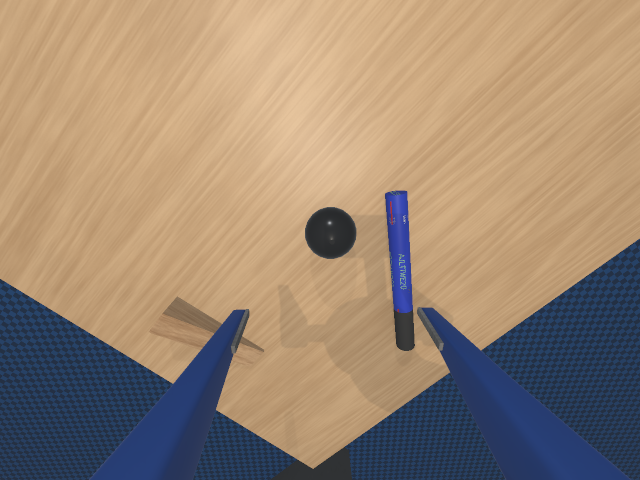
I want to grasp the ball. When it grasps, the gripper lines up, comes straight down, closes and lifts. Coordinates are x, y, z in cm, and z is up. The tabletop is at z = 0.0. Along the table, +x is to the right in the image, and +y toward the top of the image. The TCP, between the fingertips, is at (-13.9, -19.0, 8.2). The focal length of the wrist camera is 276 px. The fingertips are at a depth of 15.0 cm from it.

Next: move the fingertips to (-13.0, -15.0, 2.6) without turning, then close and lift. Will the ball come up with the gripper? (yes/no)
no
